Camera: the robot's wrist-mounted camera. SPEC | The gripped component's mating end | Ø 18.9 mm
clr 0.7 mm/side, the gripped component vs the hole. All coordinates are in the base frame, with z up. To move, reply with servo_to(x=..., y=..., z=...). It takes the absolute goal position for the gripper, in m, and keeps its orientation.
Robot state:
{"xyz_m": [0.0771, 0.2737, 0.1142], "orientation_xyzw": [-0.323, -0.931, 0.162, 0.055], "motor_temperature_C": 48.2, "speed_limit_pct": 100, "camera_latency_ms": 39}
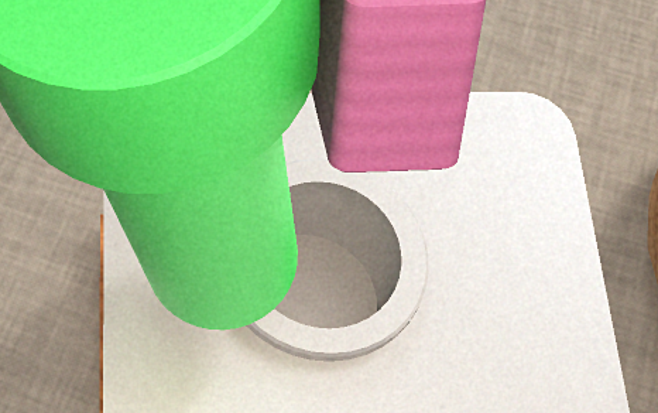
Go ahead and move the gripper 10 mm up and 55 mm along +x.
servo_to(x=0.1321, y=0.2737, z=0.1242)
